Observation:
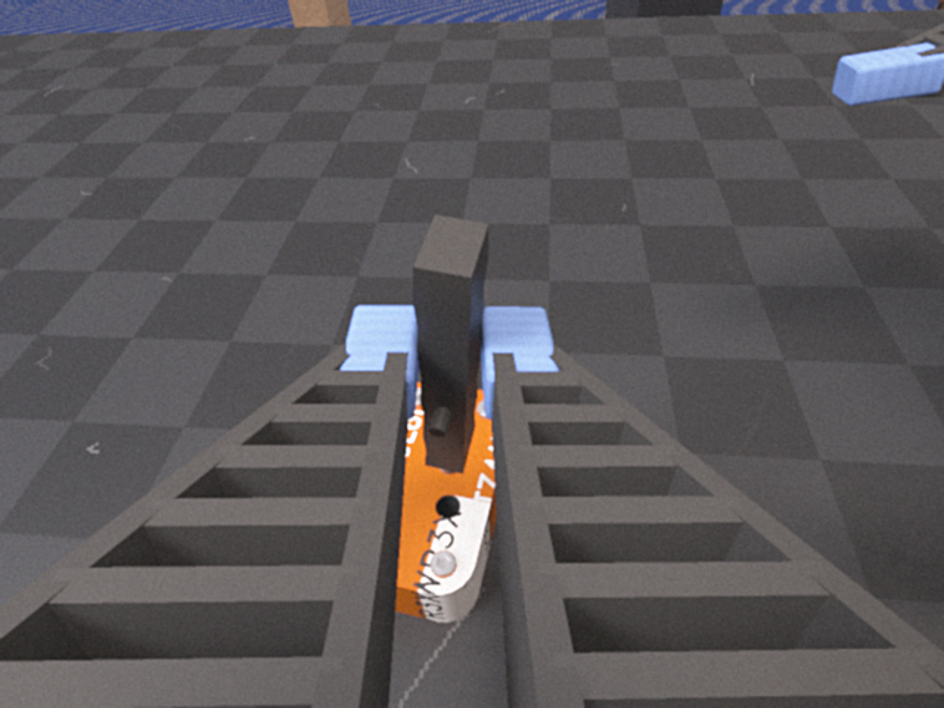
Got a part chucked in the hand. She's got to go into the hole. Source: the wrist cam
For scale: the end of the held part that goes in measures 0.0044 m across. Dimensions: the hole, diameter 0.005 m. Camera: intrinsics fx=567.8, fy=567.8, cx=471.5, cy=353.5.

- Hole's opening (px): (447,506)
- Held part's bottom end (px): (450,463)
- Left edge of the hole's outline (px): (435,508)
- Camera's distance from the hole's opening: 11.6 cm
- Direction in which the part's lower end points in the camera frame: [-0.03, 0.60, 0.80]
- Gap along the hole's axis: 12.6 mm
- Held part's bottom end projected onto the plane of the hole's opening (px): (455,498)
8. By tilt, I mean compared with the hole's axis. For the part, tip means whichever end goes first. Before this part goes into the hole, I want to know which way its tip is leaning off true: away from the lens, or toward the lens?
Away from the lens
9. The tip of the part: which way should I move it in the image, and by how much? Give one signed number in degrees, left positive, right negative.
-3.9°
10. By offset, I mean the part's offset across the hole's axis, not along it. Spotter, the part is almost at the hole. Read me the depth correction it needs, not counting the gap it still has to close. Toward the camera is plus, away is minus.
+1.5 mm
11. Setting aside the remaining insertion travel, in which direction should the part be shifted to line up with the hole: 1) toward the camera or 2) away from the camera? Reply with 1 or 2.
1
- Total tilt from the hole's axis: 7.9°
